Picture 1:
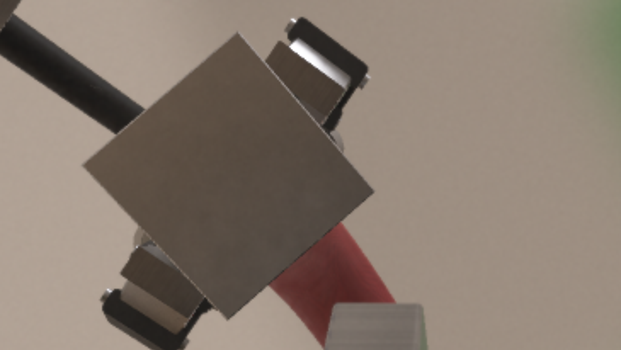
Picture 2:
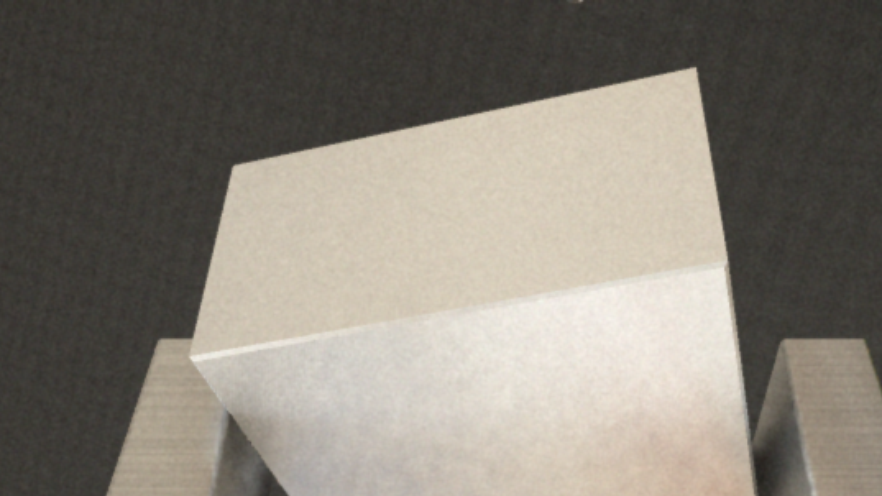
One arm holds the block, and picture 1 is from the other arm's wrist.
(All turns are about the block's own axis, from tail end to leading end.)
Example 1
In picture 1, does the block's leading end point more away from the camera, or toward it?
Toward
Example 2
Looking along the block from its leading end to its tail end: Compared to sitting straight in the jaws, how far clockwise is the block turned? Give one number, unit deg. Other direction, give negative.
14
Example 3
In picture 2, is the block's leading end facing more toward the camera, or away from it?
Away
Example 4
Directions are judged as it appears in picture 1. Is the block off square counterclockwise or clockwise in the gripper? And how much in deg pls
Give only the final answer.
14 degrees clockwise
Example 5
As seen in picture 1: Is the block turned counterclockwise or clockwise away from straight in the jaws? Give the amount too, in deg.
14 degrees clockwise
